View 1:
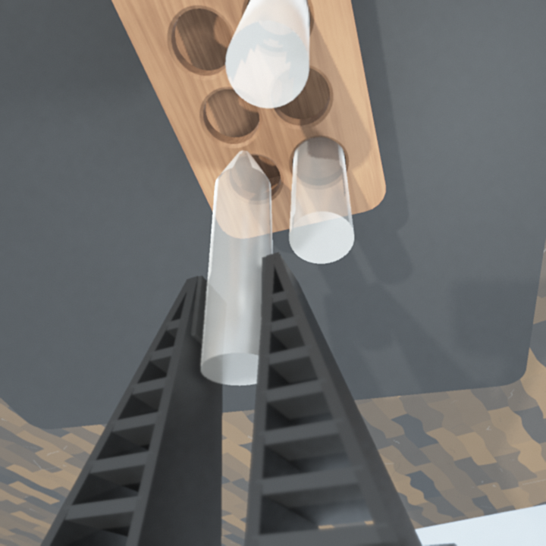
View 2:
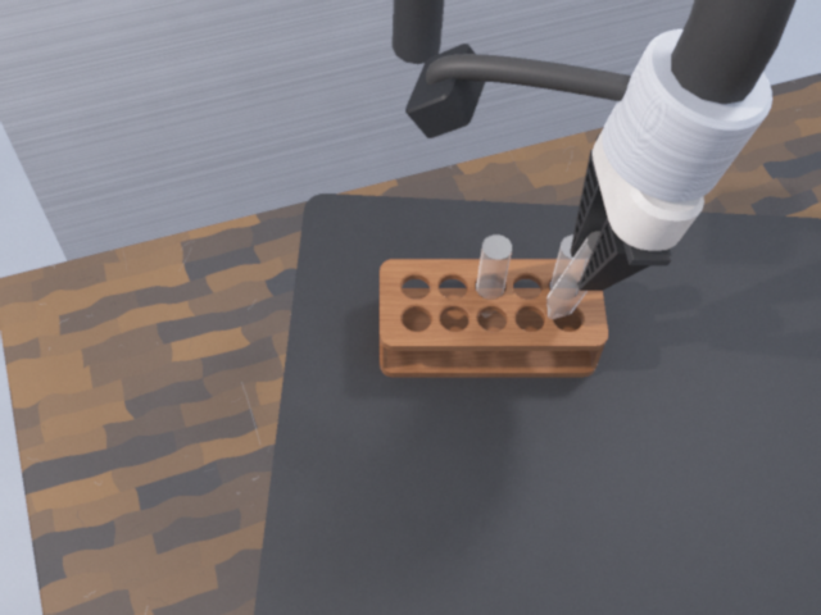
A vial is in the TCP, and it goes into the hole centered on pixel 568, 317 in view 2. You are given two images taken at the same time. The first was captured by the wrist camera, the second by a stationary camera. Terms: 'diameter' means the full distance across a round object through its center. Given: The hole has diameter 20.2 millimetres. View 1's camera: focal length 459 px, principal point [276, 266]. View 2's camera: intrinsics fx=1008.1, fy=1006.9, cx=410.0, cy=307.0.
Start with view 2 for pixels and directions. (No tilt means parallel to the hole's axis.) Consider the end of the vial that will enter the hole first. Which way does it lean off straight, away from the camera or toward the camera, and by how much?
Toward the camera, 5°
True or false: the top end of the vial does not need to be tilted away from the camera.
True
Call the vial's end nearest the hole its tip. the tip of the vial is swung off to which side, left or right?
left
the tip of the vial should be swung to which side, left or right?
right
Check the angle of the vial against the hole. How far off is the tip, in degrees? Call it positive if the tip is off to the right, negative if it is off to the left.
-12°
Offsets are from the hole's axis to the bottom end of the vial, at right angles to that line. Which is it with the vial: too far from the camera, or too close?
Too close to the camera, 3.8 mm.
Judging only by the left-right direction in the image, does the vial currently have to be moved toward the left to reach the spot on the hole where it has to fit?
No
